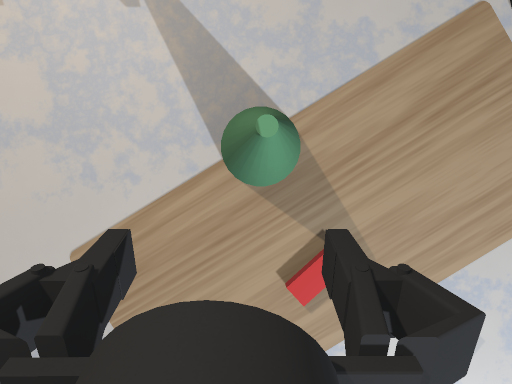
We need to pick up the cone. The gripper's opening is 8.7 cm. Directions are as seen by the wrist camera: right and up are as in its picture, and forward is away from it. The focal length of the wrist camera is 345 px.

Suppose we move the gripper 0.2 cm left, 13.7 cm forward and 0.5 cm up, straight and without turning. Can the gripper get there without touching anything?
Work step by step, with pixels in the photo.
Path of the gripper's tip: (229, 251) to (239, 217)
Height above the table: 17.0 cm to 3.4 cm
Nothing is in the way.
Answer: Yes.

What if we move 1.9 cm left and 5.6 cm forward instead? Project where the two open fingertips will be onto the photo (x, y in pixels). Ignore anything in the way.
(135, 236) and (275, 236)

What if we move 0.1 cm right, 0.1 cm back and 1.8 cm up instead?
(135, 212) and (325, 212)
